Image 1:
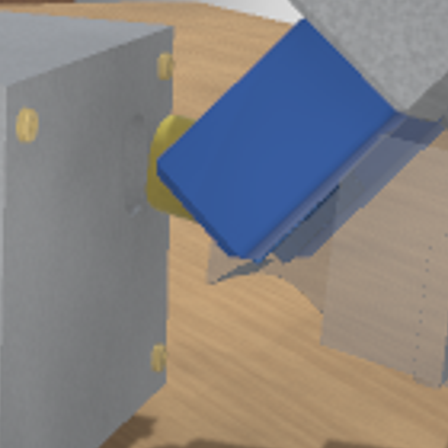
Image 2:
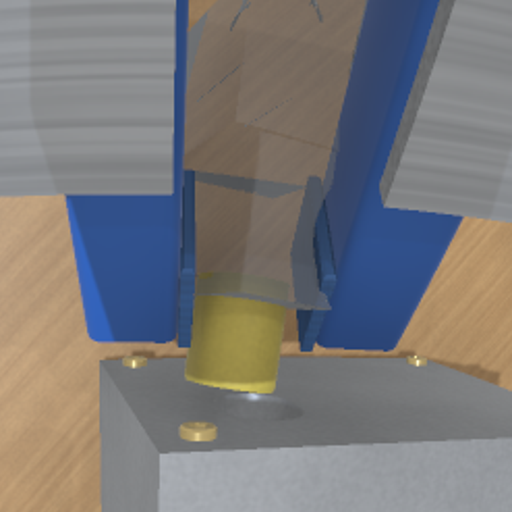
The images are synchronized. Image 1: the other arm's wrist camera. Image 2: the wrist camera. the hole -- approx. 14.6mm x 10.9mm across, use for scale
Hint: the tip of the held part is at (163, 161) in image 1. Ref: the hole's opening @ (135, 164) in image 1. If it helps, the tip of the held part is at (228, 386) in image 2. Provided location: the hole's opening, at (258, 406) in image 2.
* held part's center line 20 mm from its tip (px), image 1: (293, 198)
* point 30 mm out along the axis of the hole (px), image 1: (346, 189)
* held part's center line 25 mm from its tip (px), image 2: (253, 198)
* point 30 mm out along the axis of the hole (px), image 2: (267, 177)
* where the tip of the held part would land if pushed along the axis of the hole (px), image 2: (227, 406)
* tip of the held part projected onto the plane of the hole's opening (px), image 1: (145, 159)
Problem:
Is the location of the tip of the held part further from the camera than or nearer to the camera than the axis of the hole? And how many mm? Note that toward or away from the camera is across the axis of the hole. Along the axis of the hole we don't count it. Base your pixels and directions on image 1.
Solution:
4 mm further
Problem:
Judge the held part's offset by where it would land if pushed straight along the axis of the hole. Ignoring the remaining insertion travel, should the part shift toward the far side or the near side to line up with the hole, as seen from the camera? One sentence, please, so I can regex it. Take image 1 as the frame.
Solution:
It should shift toward the near side.
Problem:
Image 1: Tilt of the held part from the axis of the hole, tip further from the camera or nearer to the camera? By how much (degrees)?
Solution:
7 degrees further
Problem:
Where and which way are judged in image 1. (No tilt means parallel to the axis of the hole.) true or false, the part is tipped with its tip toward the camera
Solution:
false
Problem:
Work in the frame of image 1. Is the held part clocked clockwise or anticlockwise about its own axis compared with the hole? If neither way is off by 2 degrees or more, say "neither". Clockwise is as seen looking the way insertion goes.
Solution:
anticlockwise
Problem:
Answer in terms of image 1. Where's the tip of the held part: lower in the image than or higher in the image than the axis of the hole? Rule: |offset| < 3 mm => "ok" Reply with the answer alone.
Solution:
ok
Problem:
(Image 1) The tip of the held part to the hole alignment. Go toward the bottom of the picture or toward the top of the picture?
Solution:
down
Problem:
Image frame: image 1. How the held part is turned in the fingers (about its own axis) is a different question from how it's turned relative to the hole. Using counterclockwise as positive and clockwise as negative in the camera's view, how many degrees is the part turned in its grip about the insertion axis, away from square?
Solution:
+17°
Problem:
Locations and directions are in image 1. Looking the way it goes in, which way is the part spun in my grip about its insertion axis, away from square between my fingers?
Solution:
Counterclockwise
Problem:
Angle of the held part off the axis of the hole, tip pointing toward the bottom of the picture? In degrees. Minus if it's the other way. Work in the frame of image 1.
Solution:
-9
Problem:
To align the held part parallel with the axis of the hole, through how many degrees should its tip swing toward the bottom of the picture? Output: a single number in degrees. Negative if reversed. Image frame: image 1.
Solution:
9
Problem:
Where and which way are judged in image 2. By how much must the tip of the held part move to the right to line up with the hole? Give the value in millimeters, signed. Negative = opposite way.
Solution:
4
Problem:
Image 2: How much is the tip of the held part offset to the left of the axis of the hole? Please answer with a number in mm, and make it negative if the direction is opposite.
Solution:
4
